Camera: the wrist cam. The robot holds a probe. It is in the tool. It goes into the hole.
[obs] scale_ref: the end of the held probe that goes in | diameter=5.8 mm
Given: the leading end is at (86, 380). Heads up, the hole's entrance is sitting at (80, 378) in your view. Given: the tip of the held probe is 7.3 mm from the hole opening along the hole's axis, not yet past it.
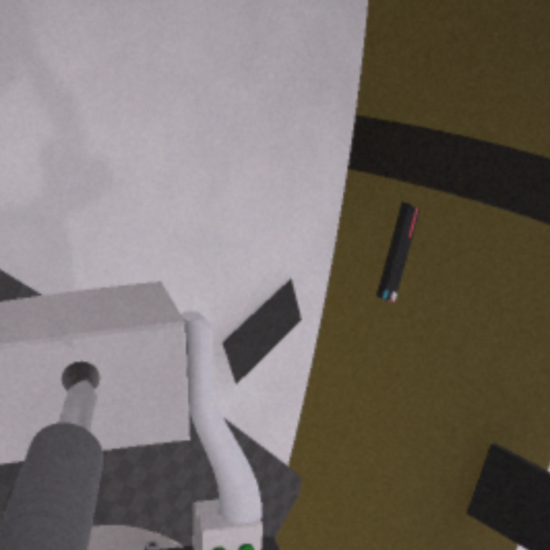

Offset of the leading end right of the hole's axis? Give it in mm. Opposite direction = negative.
1.0

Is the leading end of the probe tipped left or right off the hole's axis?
right

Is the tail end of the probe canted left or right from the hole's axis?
left

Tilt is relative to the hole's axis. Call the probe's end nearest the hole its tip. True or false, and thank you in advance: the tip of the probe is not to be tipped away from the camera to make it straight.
True

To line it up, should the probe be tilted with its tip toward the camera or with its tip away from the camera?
Tilt it 6.1° with its tip toward the camera.

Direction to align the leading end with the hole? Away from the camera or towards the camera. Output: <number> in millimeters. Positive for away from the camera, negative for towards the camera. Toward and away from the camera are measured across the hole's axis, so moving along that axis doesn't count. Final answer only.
2.8

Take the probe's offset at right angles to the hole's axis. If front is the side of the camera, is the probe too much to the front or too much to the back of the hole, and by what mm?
Too much to the front, 2.8 mm.

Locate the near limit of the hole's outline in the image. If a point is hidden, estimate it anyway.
(77, 361)

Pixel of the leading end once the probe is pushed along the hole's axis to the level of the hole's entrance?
(82, 366)

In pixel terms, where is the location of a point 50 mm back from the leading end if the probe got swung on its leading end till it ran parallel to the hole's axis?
(117, 530)
